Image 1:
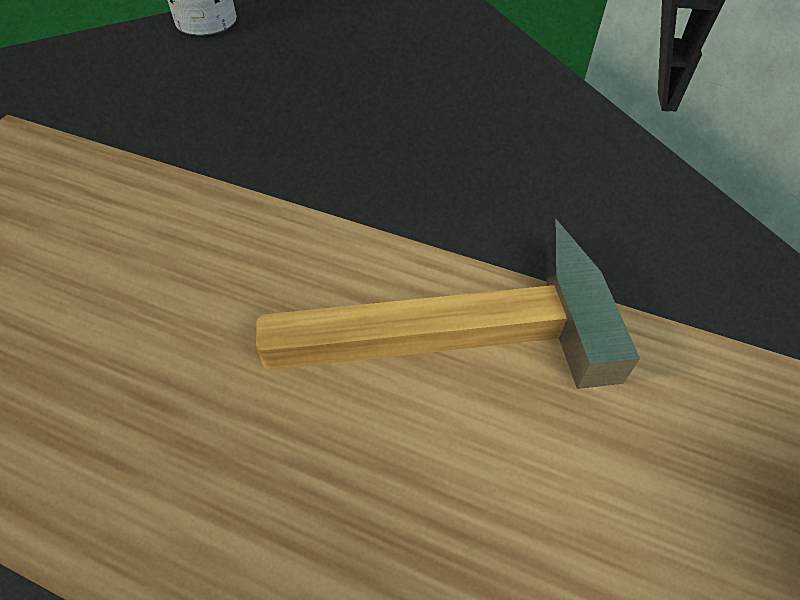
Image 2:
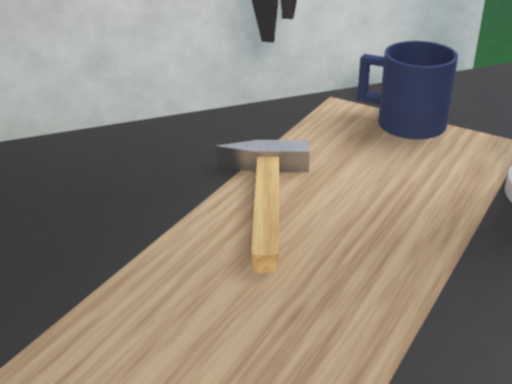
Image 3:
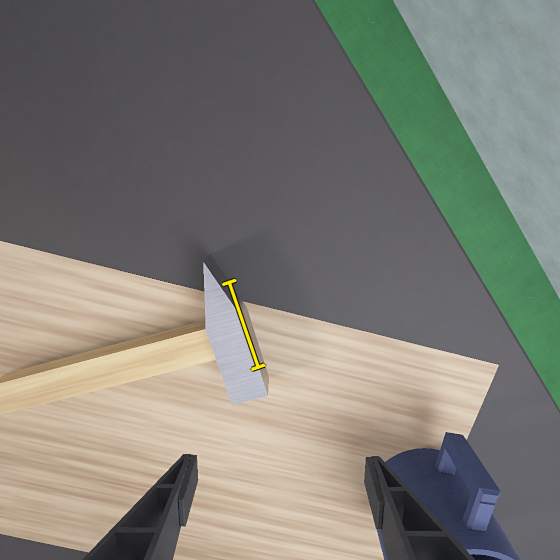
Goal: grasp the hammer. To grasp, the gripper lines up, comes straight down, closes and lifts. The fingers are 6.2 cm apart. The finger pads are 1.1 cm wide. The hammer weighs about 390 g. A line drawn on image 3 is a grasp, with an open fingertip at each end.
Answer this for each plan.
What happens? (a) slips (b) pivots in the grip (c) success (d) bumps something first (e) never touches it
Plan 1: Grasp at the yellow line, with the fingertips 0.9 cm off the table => d
